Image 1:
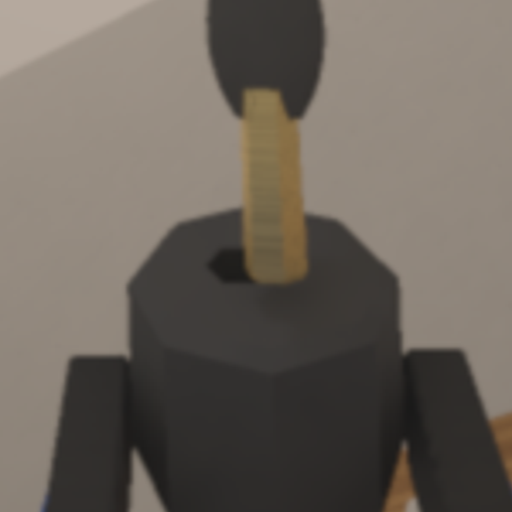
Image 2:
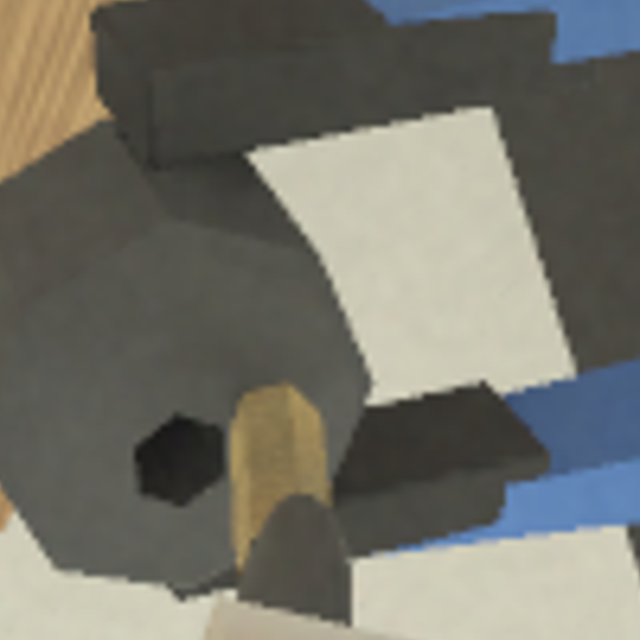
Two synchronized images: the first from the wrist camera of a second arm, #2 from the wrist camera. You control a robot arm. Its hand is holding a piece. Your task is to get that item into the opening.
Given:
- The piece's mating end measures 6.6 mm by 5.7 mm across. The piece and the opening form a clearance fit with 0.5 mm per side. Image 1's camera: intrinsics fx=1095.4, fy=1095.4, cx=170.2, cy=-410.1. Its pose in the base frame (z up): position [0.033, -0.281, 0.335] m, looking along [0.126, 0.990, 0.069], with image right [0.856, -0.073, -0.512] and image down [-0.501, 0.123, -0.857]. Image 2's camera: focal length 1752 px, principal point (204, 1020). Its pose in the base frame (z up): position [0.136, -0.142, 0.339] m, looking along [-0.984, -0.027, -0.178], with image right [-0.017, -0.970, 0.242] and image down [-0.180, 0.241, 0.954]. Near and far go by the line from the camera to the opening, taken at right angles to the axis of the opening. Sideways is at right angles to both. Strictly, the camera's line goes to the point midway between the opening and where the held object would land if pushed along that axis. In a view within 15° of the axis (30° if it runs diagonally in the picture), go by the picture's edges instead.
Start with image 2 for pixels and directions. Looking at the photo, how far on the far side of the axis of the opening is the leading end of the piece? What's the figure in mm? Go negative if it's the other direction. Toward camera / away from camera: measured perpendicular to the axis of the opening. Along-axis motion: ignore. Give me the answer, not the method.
-0.5
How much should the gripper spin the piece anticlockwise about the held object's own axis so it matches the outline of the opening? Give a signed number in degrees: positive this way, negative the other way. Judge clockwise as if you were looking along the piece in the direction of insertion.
18.2
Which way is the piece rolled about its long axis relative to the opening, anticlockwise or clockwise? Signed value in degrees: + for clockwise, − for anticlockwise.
18.2
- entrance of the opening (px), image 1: (240, 264)
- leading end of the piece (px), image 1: (276, 276)
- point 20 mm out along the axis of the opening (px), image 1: (234, 79)
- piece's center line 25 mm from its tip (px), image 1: (264, 18)
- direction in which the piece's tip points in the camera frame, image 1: [0.02, 0.95, -0.31]
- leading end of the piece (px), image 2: (274, 418)
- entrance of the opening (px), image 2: (180, 461)
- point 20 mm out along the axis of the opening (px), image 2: (266, 620)
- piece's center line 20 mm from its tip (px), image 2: (287, 587)
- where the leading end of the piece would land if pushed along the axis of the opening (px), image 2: (264, 401)
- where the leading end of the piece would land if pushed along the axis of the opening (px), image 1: (277, 300)
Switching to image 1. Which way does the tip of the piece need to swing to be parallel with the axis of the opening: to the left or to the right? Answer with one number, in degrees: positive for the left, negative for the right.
0.5
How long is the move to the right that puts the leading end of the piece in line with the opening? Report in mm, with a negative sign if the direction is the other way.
-3.8
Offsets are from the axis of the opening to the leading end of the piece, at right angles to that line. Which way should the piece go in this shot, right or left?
It should go left.
